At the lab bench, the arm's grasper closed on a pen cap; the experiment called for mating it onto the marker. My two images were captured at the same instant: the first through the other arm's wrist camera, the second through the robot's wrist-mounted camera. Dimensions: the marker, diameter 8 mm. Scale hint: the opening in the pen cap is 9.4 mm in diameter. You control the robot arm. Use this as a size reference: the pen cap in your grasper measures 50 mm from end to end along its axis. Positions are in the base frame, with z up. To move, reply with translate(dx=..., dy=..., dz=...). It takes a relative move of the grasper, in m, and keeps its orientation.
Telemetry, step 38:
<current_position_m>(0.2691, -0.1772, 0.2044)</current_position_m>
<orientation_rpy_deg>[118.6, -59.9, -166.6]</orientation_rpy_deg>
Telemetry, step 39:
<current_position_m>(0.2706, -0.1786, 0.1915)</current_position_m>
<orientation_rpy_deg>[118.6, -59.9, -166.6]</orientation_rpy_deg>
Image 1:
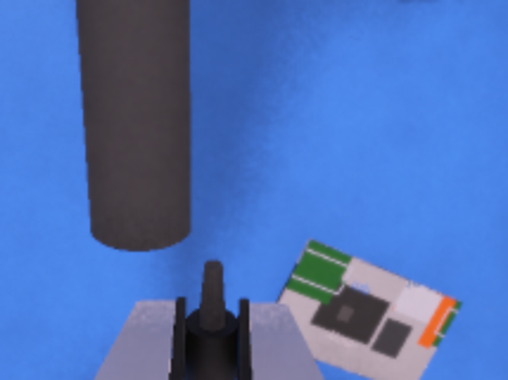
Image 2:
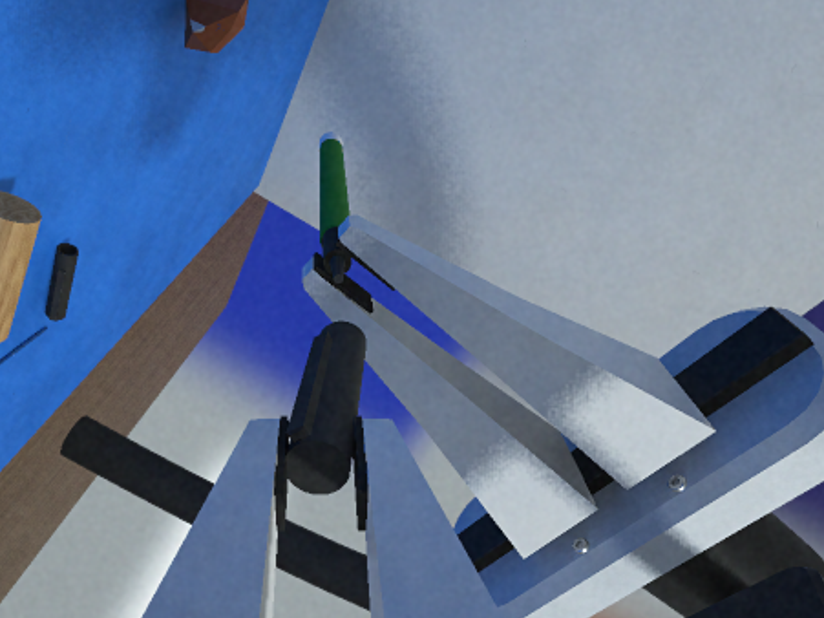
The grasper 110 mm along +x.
translate(dx=0.1100, dy=0.0000, dz=0.0000)
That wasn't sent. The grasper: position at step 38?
(0.2691, -0.1772, 0.2044)
